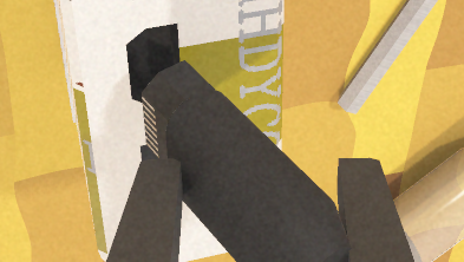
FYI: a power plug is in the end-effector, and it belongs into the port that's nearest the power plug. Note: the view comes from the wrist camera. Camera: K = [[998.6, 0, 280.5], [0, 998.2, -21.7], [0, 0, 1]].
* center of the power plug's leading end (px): (164, 108)
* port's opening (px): (154, 67)
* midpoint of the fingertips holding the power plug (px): (260, 170)
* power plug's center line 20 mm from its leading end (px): (239, 186)
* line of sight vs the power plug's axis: 51 degrees
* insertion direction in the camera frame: [-0.27, -0.57, 0.77]
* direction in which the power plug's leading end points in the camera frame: [-0.61, -0.48, 0.63]
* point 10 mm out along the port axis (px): (166, 110)
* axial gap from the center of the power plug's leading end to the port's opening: 5.8 mm
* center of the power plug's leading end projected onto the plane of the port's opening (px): (158, 83)

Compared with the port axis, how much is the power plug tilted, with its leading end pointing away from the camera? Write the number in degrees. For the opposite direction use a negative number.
-3

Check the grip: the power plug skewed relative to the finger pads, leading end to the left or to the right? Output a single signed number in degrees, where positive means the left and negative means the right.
37

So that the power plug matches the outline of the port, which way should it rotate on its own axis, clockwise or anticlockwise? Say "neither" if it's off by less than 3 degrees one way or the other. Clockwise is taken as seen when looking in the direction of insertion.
neither

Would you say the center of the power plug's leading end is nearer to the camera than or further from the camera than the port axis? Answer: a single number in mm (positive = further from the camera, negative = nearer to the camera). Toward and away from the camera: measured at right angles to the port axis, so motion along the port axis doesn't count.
3.5
